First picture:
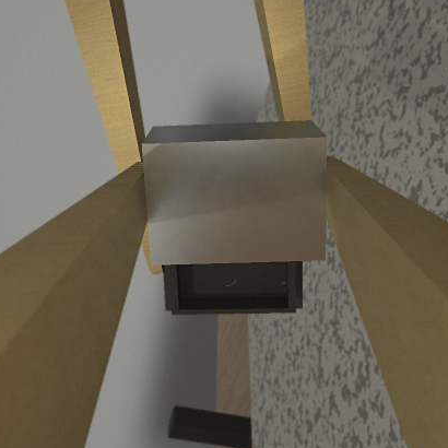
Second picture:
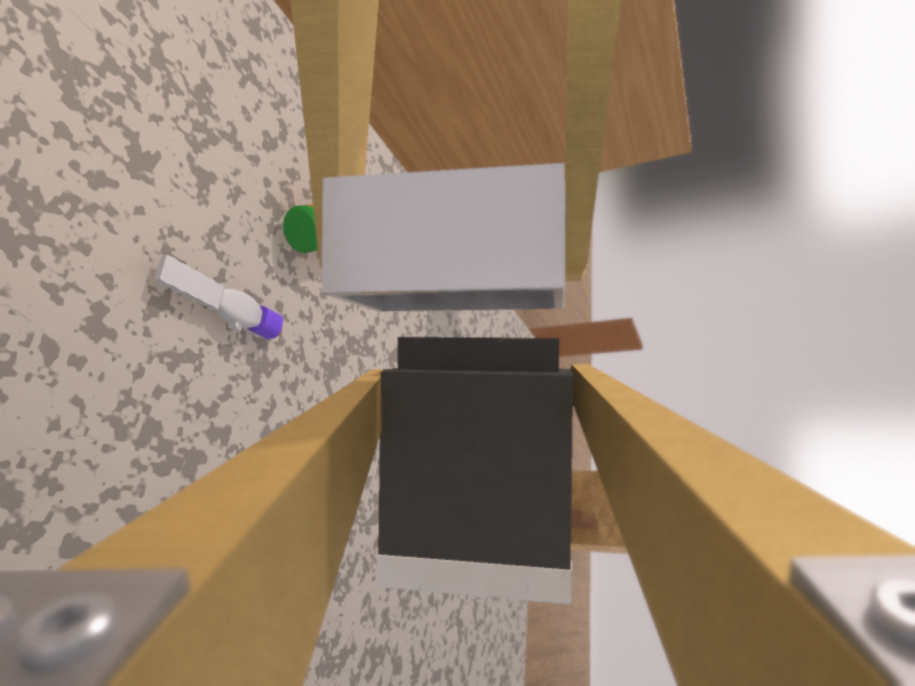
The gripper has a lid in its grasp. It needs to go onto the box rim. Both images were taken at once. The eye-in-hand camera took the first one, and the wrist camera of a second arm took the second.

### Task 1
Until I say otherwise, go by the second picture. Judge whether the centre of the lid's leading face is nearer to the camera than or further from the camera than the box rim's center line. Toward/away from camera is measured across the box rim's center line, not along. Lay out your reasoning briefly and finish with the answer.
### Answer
The second picture: leading end at (455, 302), box rim at (484, 338)
The first picture: leading end at (233, 177), box rim at (232, 274)
Let g be the gap along the axis, d the offset away from the second picture's camera, and s the offset to the right in the second picture
s ≈ -7.2 mm
In the second picture it looks 7.8 mm out along the axis: 1.0 g - 0.02 d = 7.8
In the first picture it looks -28.6 mm out along the axis: 0.43 g + 0.89 d + 0.17 s = -28.6
Solving: g = 7.1 mm, d = -34.2 mm
Answer: nearer

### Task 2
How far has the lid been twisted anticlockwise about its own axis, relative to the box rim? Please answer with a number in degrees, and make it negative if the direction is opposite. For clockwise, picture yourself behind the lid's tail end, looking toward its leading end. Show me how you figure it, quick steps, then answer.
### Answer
Across its leading end, its midline runs from (353, 304) to (564, 300)
Matched to the box rim, that would run from (353, 304) to (564, 300)
So it's rolled about 0°
Answer: 0

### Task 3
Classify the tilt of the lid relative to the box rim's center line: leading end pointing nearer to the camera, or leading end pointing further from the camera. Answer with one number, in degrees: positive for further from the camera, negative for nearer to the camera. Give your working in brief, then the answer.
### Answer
Leading end at (455, 302)
20 mm back along its center line: (455, 211)
If it were straight, that would be at (456, 211)
The difference has a component of 0.9 px further from the camera
At about 1.14 px/mm, that's 0.9 / 1.14 = 0.8 mm
Its tail end leans asin(0.8 / 20) = 2° that way, so its leading end points nearer to the camera
Answer: -2

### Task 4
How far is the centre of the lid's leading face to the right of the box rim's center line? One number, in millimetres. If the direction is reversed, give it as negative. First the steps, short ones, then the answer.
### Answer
Leading end at (455, 302), box rim at (484, 338)
Gap along the axis ≈ 7.1 mm
Pushed straight on, it lands at (455, 335)
Its miss has a component of 28.7 px to the left
Scale that way ≈ 4.0 px/mm
Offset = 28.7 / 4.0 = 7.2 mm
Answer: -7.2

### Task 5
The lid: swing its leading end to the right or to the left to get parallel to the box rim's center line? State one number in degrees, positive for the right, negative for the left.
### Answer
-1

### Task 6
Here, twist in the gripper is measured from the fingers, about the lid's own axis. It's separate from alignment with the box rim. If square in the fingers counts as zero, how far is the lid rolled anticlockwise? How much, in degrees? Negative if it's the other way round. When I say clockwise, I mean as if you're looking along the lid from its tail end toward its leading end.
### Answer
0

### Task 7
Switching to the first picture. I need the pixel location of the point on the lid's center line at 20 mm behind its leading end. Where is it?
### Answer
(235, 199)

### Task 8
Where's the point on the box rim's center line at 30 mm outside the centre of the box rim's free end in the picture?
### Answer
(232, 322)

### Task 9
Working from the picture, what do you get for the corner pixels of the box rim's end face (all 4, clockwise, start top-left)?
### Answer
(166, 235), (295, 232), (296, 312), (171, 314)

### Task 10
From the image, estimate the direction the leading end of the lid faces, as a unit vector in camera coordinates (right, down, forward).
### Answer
[0.03, -0.24, 0.97]

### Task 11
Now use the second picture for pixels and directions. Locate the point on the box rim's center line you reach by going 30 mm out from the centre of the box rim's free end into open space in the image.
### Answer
(485, 231)

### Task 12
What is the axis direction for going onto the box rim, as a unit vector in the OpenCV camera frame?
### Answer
[-0.01, 1.00, 0.00]

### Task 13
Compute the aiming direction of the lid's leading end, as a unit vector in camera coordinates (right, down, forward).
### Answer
[0.00, 1.00, -0.03]

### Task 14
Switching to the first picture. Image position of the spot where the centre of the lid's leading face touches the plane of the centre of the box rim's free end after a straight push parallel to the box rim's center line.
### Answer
(233, 171)
